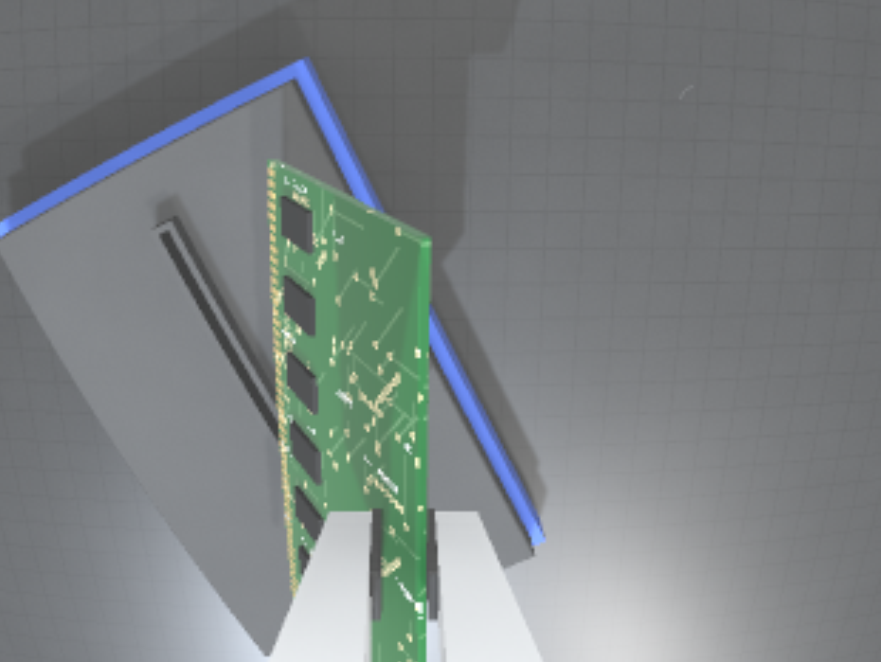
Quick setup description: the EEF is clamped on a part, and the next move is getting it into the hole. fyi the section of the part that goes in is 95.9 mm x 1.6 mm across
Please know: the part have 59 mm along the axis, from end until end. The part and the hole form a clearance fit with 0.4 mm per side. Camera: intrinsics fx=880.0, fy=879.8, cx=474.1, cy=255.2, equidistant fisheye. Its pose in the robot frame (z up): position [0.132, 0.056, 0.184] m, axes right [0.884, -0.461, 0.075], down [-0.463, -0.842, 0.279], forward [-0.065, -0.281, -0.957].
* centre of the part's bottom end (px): (281, 404)
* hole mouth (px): (280, 436)
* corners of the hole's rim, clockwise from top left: (163, 243), (172, 237), (387, 595), (378, 598)
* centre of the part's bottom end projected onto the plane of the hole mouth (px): (285, 389)
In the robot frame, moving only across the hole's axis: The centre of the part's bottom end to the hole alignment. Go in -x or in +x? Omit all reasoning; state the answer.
-x
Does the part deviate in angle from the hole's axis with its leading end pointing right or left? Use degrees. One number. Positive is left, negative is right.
25
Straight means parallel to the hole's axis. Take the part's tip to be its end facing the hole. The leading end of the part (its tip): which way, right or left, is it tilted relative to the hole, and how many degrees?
Left, 25°
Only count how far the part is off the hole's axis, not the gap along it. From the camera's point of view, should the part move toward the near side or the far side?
Toward the far side.
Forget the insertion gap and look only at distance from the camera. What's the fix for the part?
Move it away from the camera.
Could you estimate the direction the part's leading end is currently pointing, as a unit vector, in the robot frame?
[-0.39, 0.22, -0.89]
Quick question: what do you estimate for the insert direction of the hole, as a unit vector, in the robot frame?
[0.00, 0.00, -1.00]
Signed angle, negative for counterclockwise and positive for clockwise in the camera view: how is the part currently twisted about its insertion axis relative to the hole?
26°
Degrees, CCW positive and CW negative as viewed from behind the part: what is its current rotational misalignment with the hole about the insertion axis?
-26°
